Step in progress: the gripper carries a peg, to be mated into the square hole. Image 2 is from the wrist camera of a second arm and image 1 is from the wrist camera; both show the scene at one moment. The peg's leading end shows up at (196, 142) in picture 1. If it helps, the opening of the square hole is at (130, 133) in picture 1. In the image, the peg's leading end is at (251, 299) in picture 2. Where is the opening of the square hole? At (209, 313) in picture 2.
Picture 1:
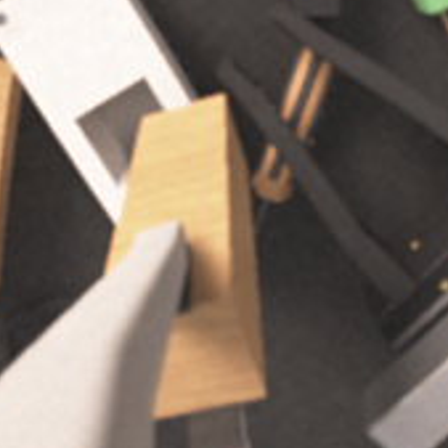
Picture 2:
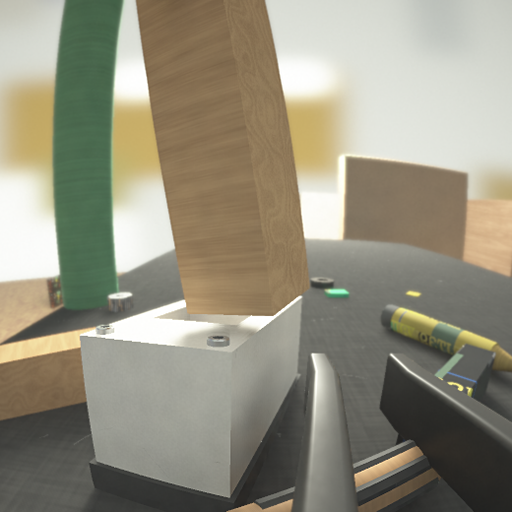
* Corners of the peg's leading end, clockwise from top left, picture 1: (143, 117), (223, 94), (246, 166), (170, 187)
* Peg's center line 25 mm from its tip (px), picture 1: (194, 175)
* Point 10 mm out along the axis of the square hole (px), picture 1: (127, 139)
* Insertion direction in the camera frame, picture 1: [0.01, -0.39, 0.92]
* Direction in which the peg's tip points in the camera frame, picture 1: [0.03, -0.56, 0.83]
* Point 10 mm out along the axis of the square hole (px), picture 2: (209, 286)
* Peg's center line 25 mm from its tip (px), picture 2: (239, 219)
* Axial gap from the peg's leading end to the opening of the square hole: 8.0 mm
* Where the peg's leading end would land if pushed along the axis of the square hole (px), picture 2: (250, 325)
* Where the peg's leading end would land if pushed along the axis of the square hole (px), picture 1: (196, 137)
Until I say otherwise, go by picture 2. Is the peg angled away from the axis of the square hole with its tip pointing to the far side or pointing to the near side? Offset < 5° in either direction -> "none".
Far side
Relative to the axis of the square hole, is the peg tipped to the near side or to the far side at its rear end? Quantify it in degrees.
6° to the near side
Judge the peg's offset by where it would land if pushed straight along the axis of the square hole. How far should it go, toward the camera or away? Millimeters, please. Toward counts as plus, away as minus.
-18.9 mm
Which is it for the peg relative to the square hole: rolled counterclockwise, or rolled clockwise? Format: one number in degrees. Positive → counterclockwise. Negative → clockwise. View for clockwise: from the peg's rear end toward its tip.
-13
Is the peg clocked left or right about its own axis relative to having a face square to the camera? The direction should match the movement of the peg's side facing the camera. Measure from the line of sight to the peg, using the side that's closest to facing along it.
Left
